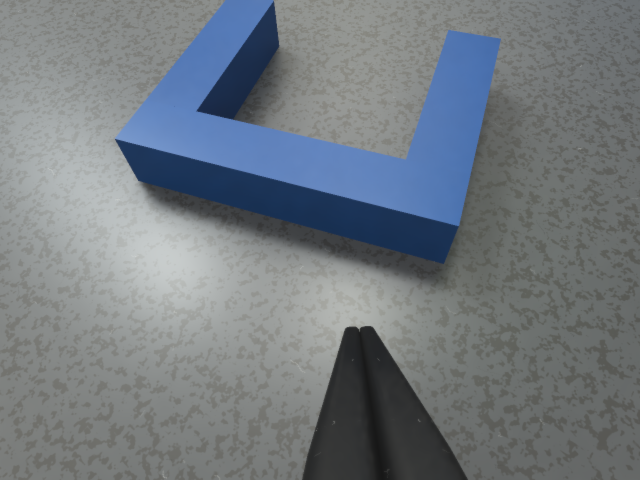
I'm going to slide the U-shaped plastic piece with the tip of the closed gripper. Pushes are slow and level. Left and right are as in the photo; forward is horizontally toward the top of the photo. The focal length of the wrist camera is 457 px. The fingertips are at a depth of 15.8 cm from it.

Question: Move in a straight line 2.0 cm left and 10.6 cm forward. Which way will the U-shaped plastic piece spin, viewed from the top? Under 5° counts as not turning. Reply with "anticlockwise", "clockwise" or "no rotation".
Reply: no rotation

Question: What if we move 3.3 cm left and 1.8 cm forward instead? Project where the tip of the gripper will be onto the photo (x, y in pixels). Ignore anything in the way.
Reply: [266, 291]

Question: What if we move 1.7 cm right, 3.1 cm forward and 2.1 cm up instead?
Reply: [407, 228]
